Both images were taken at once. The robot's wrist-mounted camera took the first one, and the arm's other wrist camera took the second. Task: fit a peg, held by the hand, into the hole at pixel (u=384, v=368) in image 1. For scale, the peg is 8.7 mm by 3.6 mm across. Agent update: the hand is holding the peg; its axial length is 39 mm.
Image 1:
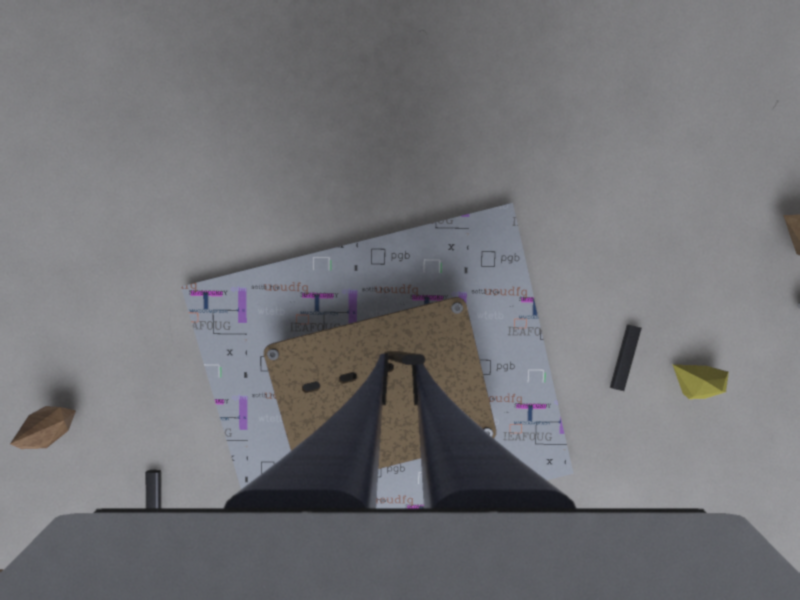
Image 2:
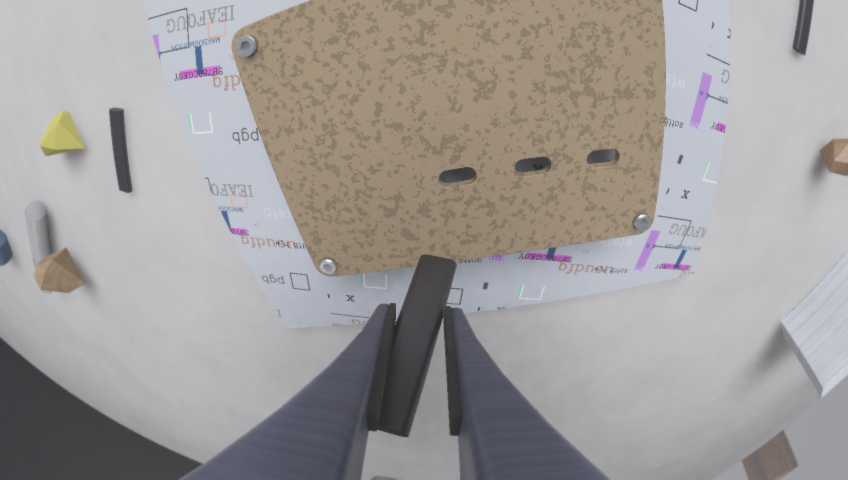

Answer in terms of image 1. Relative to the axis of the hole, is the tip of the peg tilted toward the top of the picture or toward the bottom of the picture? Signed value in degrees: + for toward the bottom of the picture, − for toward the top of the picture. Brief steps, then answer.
Tip at (392, 355)
30 mm back along its center line: (407, 358)
If it were straight, that would be at (392, 372)
The difference has a component of 13.8 px toward the top of the picture
At about 2.59 px/mm, that's 13.8 / 2.59 = 5.3 mm
Its tail end leans asin(5.3 / 30) = 10° that way, so its tip points toward the bottom of the picture
Final answer: 10

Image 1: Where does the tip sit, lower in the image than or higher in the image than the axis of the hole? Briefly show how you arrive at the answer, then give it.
Tip at (392, 355), hole at (384, 368)
Gap along the axis ≈ 20.8 mm
Pushed straight in, it lands at (392, 346)
Its miss has a component of 22.2 px toward the top of the picture
Scale that way ≈ 1.88 px/mm
Offset = 22.2 / 1.88 = 11.8 mm
Final answer: higher

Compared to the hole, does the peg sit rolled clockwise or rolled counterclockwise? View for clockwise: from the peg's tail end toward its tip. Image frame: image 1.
clockwise

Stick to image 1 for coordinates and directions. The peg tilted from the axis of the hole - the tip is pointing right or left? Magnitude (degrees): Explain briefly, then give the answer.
Tip at (392, 355)
30 mm back along its center line: (407, 358)
If it were straight, that would be at (392, 372)
The difference has a component of 15.7 px right
At about 2.63 px/mm, that's 15.7 / 2.63 = 6.0 mm
Its tail end leans asin(6.0 / 30) = 12° that way, so its tip points left
Final answer: 12° left

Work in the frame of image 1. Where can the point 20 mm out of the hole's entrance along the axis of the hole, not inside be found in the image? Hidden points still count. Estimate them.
(383, 379)

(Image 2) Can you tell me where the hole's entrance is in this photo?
(457, 177)

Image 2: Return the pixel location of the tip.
(438, 262)

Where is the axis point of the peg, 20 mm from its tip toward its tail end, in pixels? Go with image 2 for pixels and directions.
(414, 336)

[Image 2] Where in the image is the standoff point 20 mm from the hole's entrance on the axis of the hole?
(461, 216)

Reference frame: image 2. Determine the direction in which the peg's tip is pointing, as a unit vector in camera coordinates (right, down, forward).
[0.25, -0.68, 0.69]

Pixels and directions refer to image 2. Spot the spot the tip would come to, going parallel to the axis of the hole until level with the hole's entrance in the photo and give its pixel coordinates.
(439, 215)
